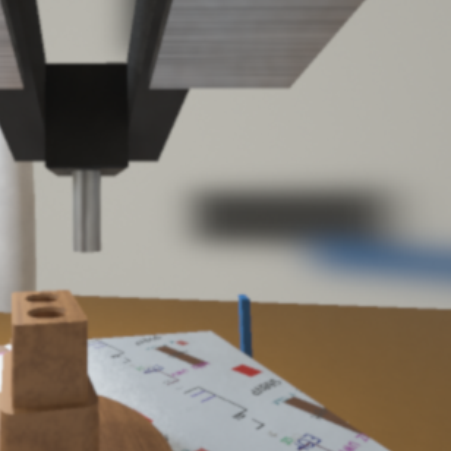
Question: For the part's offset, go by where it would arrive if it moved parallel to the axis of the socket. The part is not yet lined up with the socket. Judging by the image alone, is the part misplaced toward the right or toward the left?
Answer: Toward the right

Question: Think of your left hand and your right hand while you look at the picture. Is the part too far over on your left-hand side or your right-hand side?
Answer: It's too far over on the right-hand side.

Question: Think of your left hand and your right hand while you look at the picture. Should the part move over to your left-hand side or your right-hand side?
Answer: It should move over to the left-hand side.

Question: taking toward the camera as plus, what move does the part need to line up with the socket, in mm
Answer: -15.8 mm

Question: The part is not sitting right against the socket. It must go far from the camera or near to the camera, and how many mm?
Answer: Far from the camera, by 15.8 mm.

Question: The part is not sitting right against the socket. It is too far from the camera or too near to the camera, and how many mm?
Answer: Too near to the camera, by 15.8 mm.
